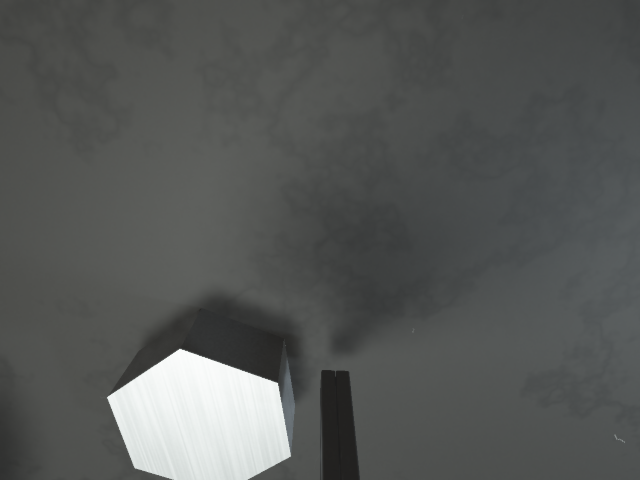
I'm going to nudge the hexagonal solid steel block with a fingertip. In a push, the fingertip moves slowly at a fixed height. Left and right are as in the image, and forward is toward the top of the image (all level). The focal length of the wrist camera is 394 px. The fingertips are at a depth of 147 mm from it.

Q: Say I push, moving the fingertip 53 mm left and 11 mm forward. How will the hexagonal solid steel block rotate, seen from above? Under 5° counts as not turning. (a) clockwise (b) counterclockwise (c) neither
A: b
